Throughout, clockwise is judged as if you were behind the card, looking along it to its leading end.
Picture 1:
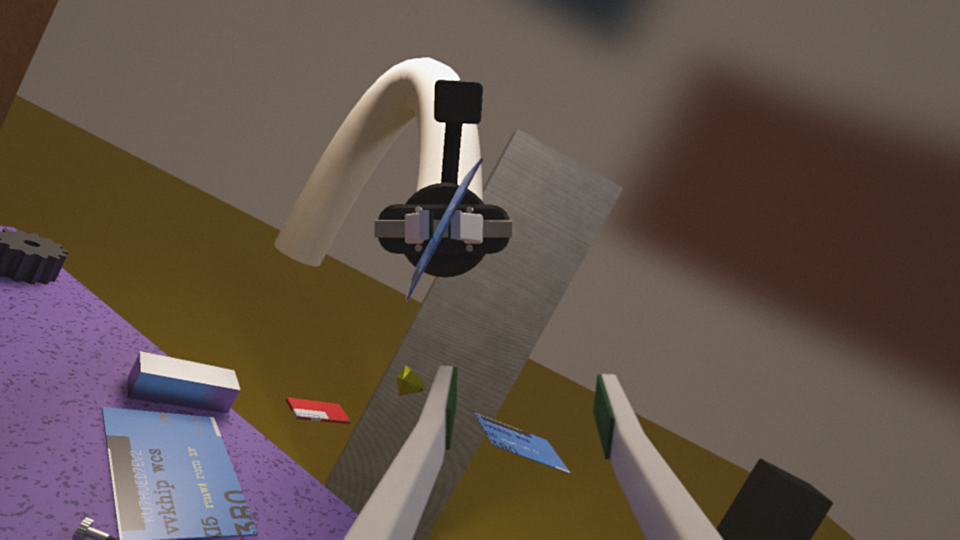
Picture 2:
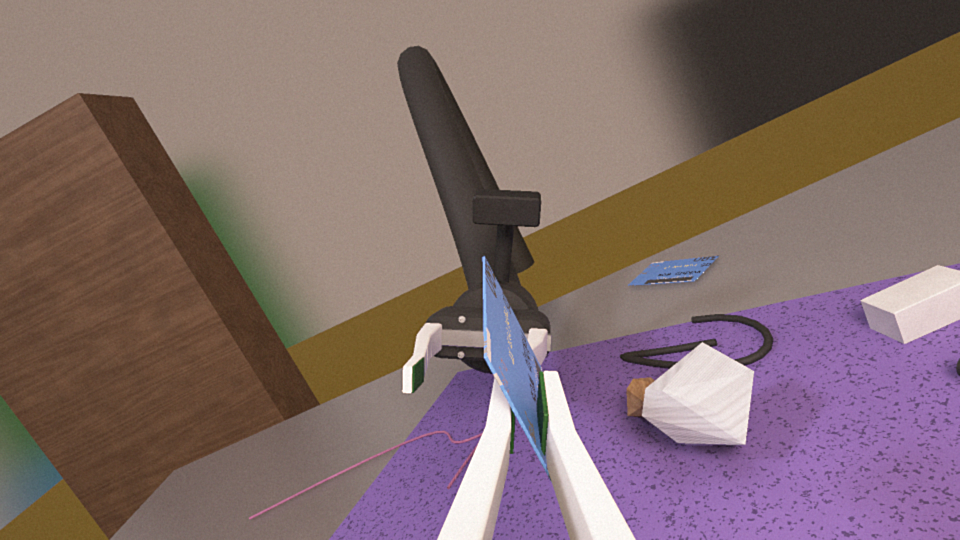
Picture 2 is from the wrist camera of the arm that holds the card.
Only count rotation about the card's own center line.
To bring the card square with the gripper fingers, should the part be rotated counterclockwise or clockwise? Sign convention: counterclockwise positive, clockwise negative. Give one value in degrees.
-28

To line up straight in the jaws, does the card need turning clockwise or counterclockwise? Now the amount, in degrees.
28 degrees clockwise
